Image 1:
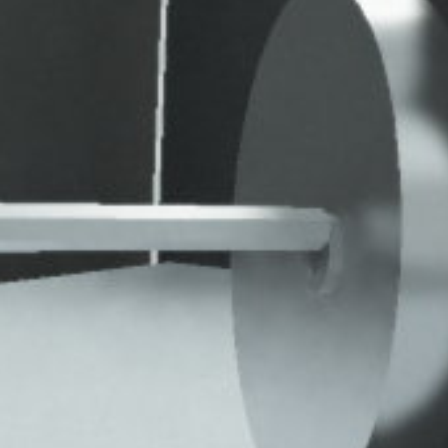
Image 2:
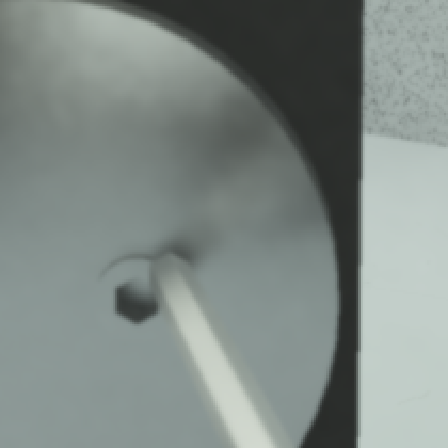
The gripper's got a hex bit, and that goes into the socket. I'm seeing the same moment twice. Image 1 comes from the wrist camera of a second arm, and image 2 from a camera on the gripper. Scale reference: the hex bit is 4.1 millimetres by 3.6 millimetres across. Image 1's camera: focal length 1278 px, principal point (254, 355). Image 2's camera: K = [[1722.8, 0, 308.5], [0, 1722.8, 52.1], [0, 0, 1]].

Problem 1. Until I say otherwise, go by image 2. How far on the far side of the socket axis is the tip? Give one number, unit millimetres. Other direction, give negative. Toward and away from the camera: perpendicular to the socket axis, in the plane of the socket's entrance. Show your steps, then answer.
Image 2: tip at (168, 273), socket at (137, 300)
Image 1: tip at (322, 228), socket at (315, 253)
Let g be the gap along the axis, d the offset away from image 2's camera, and s the offset to the right in image 2
s ≈ 2.0 mm
In image 2 it looks -3.3 mm out along the axis: 0.28 g + 0.96 d - 0.02 s = -3.3
In image 1 it looks -0.6 mm out along the axis: 0.95 g + 0.13 d - 0.3 s = -0.6
Solving: g = 0.5 mm, d = -3.5 mm
=> -3.5
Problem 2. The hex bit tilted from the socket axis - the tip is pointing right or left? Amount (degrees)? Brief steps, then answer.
Tip at (168, 273)
30 mm back along its center line: (220, 374)
If it were straight, that would be at (136, 373)
The difference has a component of 79.2 px right
At about 13.31 px/mm, that's 79.2 / 13.31 = 6.0 mm
Its back end leans asin(6.0 / 30) = 12° that way, so its tip points left
=> 12° left
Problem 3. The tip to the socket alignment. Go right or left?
left
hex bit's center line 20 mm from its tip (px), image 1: (135, 228)
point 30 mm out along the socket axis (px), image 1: (16, 245)
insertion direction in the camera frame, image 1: [0.96, 0.00, 0.28]
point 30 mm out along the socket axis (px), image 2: (97, 406)
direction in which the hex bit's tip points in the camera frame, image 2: [-0.21, -0.13, 0.97]
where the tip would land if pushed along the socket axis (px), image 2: (169, 272)
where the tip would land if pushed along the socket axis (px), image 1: (327, 229)
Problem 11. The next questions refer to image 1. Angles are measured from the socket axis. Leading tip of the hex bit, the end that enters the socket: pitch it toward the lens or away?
Toward the lens
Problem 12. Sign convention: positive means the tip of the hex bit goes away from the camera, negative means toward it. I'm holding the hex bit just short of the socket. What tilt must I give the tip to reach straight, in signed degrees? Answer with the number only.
-12
